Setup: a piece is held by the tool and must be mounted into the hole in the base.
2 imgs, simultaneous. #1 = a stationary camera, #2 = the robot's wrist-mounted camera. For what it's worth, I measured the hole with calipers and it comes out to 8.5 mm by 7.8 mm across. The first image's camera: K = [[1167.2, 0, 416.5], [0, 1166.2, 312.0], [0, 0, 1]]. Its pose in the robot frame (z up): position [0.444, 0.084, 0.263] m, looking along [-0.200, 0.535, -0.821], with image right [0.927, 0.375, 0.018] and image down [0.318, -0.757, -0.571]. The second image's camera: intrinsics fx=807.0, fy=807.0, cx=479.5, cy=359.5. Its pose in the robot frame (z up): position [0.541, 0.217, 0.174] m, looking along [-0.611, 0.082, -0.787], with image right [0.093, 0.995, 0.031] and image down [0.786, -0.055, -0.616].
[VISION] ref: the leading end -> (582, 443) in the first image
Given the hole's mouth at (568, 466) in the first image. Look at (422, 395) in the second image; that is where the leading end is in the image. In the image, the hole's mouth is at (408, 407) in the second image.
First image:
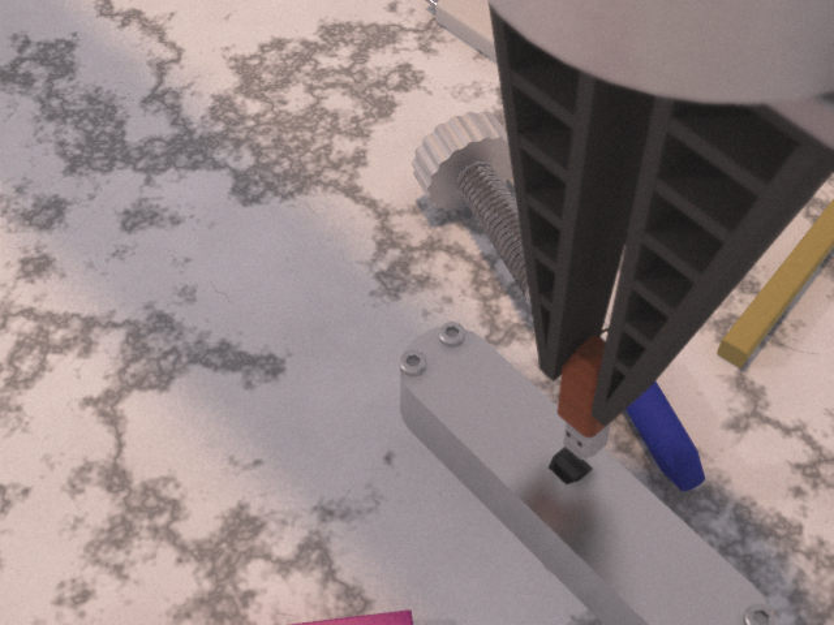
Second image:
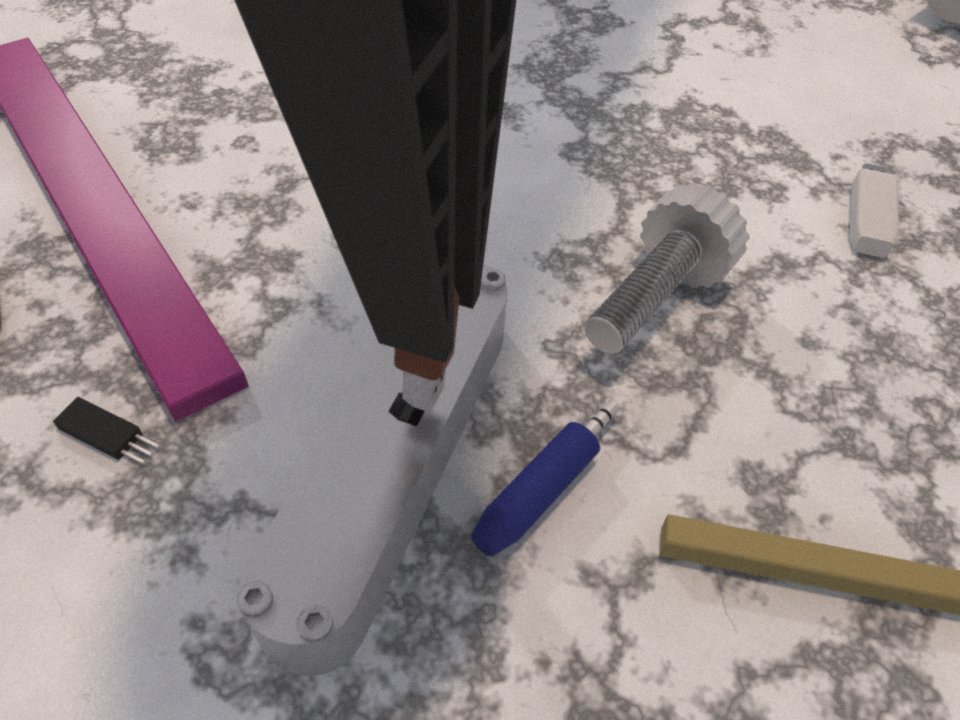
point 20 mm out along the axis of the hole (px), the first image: (580, 424)
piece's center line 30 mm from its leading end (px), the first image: (595, 364)
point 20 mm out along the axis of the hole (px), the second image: (405, 353)
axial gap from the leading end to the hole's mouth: 6.5 mm
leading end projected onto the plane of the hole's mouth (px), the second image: (423, 411)
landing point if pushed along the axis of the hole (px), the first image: (579, 457)
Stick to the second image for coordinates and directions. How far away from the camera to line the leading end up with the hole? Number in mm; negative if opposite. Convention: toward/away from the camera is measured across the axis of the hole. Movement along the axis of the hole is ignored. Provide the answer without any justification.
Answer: 1.5
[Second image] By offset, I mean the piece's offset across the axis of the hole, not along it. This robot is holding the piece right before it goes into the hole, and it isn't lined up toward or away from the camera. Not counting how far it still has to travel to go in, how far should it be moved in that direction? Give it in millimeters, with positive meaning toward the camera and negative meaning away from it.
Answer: -1.5 mm
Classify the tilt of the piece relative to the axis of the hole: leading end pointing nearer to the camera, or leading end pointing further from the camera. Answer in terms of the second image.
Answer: nearer
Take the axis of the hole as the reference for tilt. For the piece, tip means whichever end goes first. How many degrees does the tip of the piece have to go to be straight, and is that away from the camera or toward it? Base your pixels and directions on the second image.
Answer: 4°, away from the camera
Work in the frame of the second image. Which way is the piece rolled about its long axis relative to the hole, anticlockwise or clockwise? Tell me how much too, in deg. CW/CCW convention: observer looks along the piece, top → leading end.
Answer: anticlockwise, 1°
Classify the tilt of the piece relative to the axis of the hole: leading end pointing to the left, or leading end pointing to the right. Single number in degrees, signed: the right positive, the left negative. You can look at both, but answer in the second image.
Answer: -4
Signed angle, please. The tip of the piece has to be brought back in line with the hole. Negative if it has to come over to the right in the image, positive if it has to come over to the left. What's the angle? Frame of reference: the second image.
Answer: -4°
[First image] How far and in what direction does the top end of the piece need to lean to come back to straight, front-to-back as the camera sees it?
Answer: 4° toward the camera
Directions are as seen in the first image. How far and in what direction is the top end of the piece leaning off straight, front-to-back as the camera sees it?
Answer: 4° away from the camera
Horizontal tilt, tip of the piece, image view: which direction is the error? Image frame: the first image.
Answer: Right
